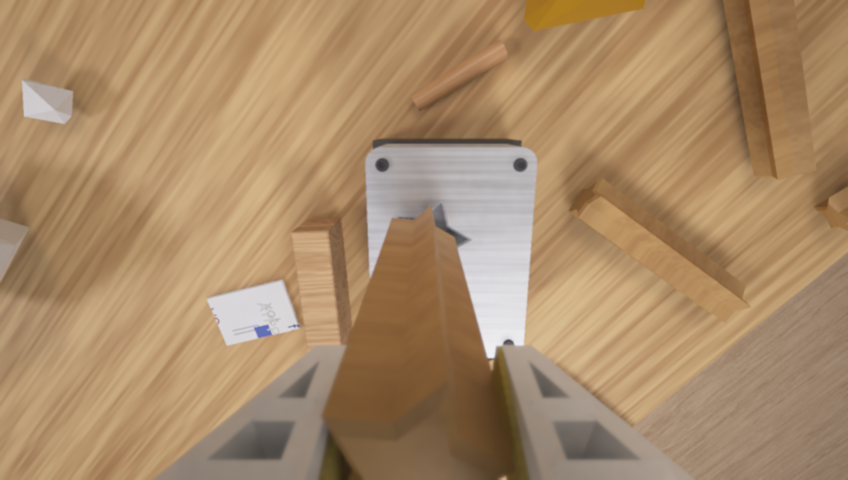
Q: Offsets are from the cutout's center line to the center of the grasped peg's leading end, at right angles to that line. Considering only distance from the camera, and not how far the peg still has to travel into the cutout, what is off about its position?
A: It is too close to the camera
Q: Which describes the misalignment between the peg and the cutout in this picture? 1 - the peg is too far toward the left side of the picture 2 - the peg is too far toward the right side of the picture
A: 1
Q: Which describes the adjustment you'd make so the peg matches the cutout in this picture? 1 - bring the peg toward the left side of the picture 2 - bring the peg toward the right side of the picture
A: 2
